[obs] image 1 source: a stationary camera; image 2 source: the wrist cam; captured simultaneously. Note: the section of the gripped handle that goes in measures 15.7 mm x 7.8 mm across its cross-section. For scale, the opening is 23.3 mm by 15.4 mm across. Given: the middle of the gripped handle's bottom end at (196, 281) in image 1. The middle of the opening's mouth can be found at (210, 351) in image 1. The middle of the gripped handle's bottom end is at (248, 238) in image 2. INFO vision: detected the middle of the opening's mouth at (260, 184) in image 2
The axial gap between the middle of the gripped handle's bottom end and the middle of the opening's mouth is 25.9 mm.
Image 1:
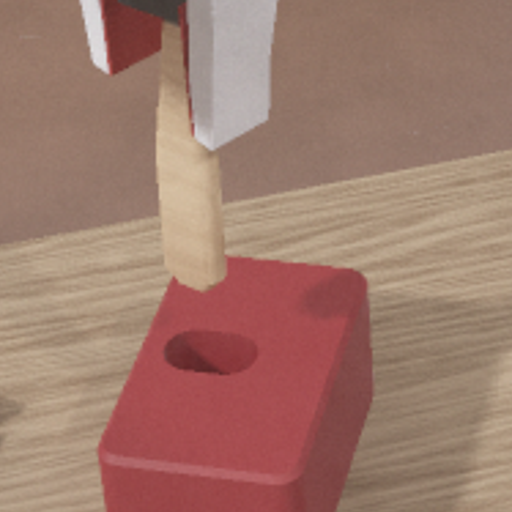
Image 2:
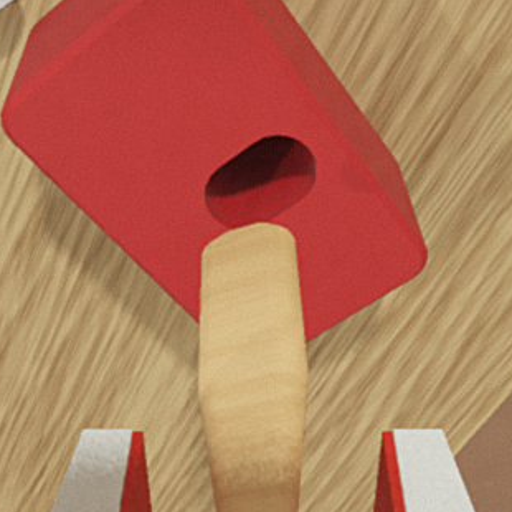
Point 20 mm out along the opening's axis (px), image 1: (204, 287)
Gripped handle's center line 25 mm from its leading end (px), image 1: (190, 196)
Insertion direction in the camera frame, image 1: [0.06, 0.80, 0.60]
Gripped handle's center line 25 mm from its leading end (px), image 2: (251, 332)
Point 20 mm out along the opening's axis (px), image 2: (265, 240)
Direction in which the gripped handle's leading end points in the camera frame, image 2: [-0.03, -0.69, 0.73]
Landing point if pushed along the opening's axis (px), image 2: (242, 164)
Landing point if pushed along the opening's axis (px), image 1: (205, 366)
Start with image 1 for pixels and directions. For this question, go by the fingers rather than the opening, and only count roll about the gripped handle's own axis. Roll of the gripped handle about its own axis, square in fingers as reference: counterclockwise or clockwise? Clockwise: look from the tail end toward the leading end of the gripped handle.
Counterclockwise
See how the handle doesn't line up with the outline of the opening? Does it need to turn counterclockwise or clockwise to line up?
counterclockwise
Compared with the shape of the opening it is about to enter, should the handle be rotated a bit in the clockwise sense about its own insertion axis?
No
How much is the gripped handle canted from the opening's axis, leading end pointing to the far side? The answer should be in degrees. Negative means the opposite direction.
+0.3
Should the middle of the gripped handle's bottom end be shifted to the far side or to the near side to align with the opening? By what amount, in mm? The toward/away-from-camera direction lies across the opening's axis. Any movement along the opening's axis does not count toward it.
Far side, 5.1 mm
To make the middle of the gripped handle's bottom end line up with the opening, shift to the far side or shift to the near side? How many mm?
Far side, 5.1 mm
